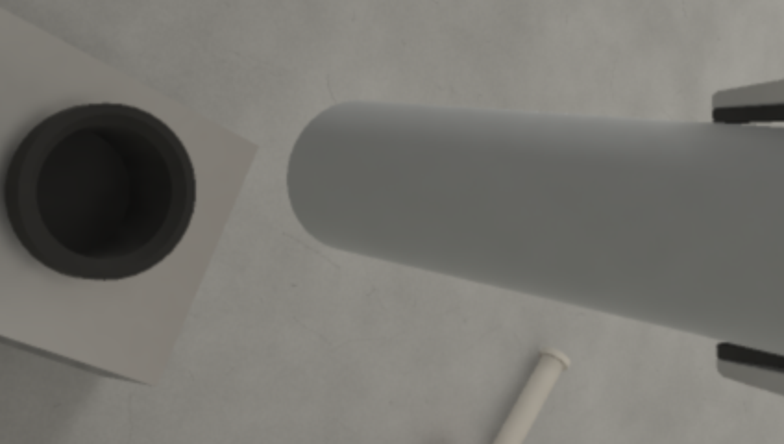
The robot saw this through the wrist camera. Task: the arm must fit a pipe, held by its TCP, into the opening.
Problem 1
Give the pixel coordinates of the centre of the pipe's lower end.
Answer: [359, 175]
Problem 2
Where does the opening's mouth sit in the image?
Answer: [112, 191]
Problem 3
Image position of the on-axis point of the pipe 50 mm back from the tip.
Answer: [539, 202]
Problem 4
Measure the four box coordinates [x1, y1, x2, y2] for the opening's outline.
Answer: [41, 124, 177, 259]
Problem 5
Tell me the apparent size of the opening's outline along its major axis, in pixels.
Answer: 137 px
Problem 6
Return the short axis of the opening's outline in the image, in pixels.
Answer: 134 px
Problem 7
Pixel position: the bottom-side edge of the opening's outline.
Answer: [111, 259]
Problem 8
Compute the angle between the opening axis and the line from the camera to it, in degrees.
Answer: 27°
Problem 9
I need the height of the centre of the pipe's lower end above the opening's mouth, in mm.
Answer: 61.0 mm
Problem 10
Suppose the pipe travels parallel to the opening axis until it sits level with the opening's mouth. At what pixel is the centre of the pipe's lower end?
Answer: [168, 177]
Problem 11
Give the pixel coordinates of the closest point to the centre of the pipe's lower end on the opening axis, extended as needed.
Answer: [301, 192]
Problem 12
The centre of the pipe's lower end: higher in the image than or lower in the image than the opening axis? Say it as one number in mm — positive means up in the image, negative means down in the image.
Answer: 2.9
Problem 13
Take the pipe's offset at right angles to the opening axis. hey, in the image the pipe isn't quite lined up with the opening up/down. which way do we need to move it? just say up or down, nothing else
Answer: down
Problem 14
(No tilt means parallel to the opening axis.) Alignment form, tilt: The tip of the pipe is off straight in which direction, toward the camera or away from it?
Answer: The tip is off straight by 7° away from the camera.
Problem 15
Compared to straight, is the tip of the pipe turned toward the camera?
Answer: No
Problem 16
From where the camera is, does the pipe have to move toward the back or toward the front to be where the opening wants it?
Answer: front
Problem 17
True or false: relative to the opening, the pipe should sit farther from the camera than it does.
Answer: False
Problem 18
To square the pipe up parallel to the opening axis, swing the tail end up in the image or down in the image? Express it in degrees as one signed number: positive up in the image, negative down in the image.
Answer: 5
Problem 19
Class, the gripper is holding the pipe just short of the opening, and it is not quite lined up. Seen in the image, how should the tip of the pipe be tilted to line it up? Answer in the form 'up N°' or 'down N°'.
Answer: down 5°
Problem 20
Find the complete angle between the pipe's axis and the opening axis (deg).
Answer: 9°
